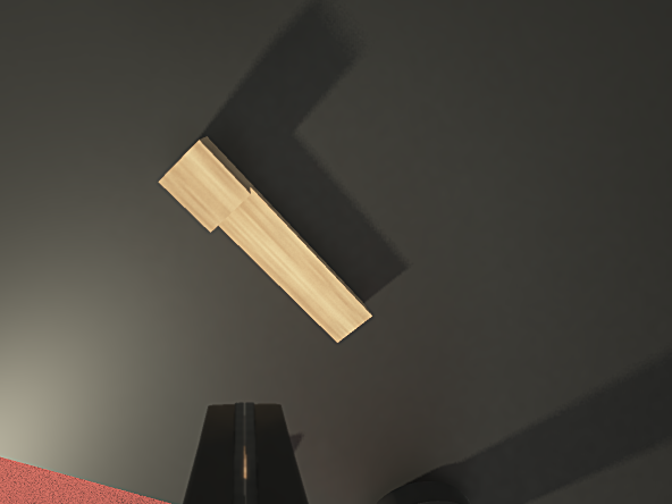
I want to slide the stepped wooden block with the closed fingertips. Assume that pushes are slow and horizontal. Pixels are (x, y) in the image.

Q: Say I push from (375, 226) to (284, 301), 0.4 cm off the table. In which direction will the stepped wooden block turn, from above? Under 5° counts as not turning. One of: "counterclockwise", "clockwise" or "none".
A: clockwise
